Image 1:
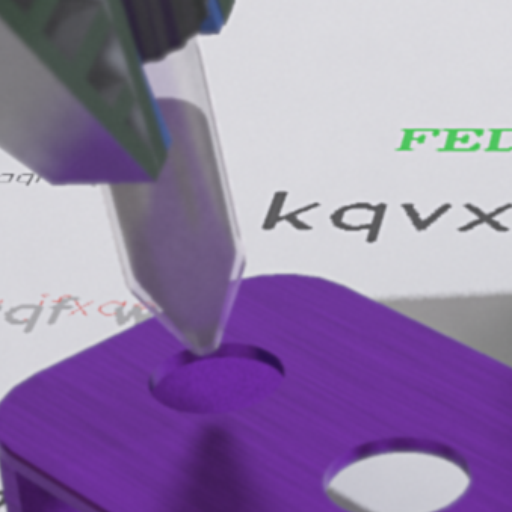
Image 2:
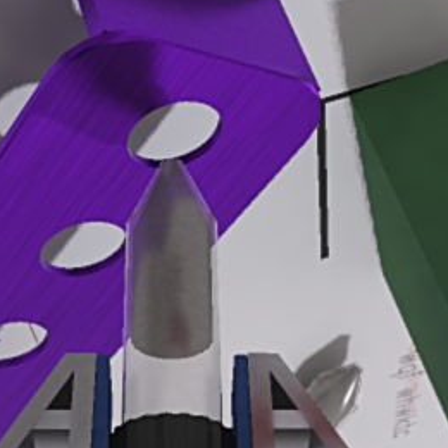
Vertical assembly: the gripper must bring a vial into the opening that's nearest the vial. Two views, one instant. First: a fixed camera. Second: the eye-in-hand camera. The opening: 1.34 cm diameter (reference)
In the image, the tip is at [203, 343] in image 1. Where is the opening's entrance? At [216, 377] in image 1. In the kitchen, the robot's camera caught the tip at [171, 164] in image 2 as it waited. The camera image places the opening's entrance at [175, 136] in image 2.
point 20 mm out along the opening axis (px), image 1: [195, 196]
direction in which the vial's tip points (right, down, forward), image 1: [0.13, 0.70, 0.70]
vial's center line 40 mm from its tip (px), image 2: [171, 438]
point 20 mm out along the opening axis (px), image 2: [215, 252]
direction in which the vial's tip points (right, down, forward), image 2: [-0.01, -0.82, 0.58]
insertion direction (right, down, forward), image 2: [-0.26, -0.78, 0.57]
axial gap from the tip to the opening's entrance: 4.8 mm
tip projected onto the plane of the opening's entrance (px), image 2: [162, 137]
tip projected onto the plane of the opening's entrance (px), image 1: [208, 386]
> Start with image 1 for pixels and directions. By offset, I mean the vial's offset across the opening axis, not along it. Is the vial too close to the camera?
Yes.
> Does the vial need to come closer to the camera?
No.
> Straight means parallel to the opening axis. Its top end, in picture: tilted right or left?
left
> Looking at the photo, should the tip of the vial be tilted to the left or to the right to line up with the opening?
To the left.
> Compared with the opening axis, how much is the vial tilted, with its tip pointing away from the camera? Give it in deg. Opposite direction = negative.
+14
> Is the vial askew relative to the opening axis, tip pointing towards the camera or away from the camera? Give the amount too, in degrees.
away, 14 degrees
